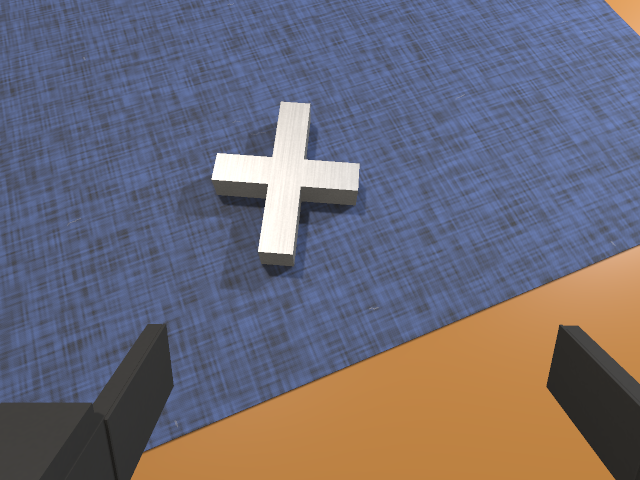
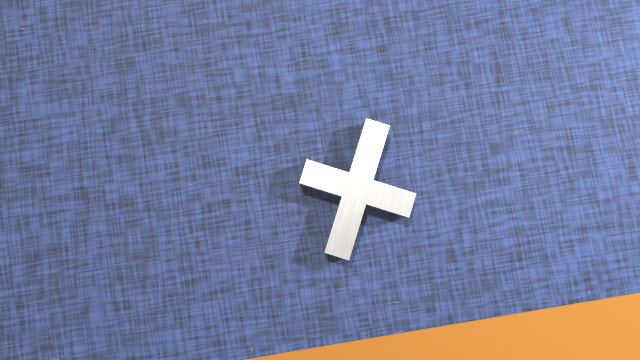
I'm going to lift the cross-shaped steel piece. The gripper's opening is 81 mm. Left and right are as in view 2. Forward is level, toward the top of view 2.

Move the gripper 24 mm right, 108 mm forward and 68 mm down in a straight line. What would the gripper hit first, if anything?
Nothing
